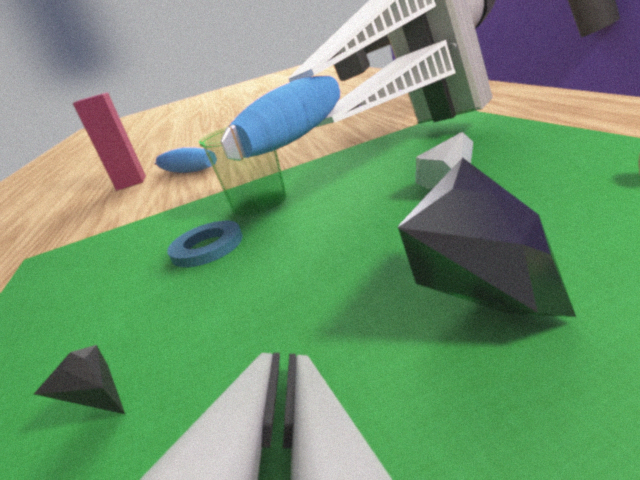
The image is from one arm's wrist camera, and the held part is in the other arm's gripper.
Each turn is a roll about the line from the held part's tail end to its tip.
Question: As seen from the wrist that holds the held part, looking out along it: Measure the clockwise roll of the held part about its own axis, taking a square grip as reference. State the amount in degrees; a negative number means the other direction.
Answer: -10

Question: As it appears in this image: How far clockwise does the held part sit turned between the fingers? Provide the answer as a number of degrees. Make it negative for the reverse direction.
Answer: 10

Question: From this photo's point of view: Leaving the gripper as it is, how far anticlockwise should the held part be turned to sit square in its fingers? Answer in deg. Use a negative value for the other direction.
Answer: 10

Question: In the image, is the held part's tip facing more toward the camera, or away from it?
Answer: Toward

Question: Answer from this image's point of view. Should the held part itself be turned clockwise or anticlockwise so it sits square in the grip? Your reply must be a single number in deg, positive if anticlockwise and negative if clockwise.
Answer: 10
